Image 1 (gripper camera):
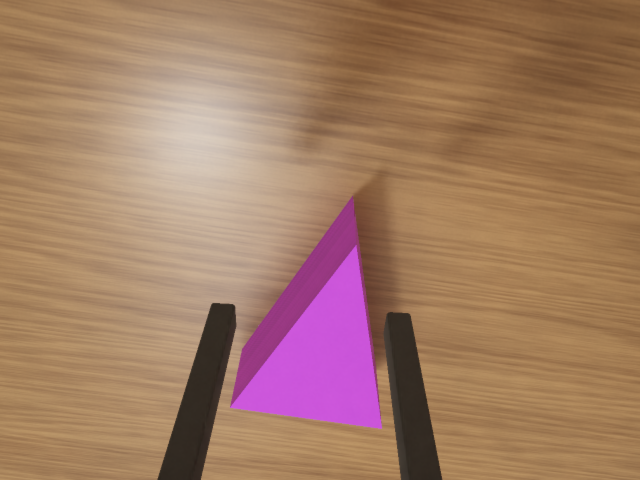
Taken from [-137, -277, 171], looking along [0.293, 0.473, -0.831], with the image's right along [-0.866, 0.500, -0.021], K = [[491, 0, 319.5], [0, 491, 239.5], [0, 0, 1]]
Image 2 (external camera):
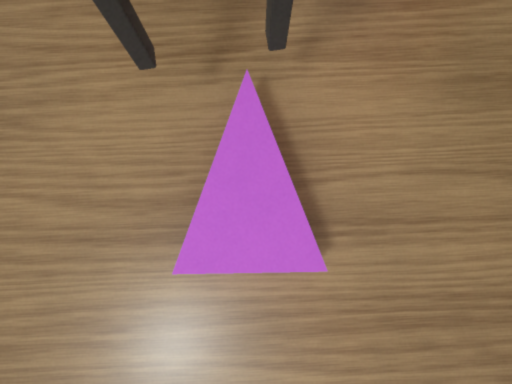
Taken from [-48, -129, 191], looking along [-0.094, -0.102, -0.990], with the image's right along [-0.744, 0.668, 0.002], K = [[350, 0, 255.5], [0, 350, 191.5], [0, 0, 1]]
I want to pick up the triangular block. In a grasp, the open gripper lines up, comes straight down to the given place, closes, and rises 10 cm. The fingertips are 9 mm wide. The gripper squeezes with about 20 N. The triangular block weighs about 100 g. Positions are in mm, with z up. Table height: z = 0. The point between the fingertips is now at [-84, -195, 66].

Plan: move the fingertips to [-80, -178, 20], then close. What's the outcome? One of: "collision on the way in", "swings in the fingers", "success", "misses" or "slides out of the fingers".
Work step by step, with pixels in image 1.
Open fingertips: [272, 264] and [384, 270]
Their height above the table: 20 mm
Way in: clear.
The fingers overlap it by 15 mm from their tips.
Width at the pads: 17 mm
Once gripped, the pads press on it about 20° from head-on.
Weight: about 100 g
Center of mass: [321, 339], 41 mm horizontally from the middle of where it's gripped
The pads can hold that.
Answer: success

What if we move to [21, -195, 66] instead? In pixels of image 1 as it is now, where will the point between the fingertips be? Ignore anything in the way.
[52, 427]

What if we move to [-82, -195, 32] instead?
[308, 254]
